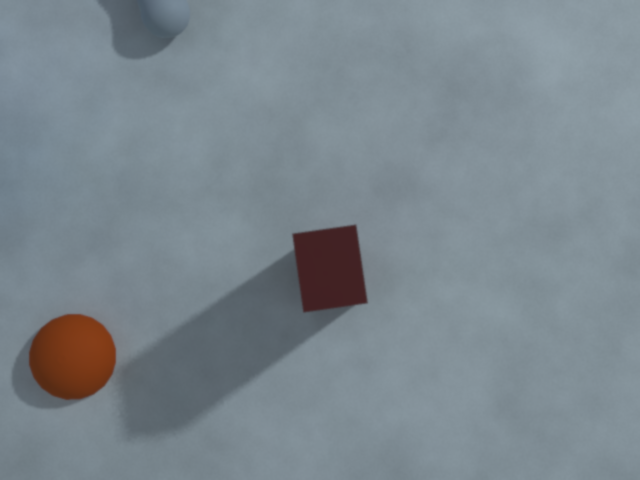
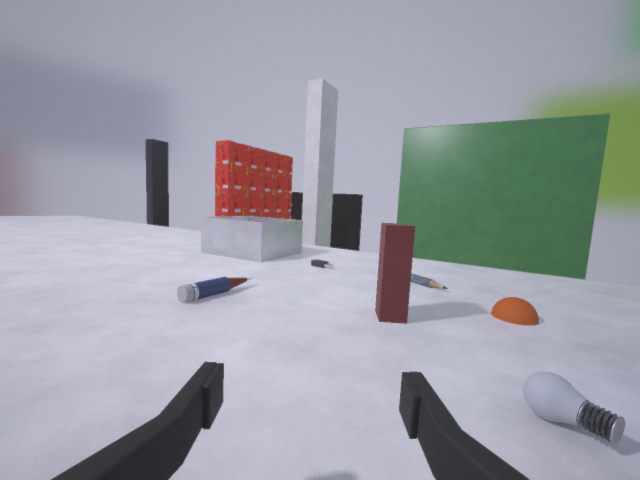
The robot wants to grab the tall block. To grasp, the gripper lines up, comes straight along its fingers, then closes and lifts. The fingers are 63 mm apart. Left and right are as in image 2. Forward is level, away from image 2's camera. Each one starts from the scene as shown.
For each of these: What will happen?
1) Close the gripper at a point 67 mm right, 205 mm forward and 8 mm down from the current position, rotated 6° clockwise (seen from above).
It's held firmly, and lifts cleanly.
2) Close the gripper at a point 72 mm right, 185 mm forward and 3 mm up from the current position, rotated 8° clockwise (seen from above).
The fingers miss it, and close on air.
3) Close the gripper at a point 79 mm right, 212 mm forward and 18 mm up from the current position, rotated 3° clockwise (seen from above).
It's held firmly, and lifts cleanly.
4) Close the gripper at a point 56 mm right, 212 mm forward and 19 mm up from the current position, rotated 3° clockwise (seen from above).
A finger hits the tall block on the way in.
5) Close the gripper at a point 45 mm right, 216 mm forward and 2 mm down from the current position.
A finger hits the tall block on the way in.
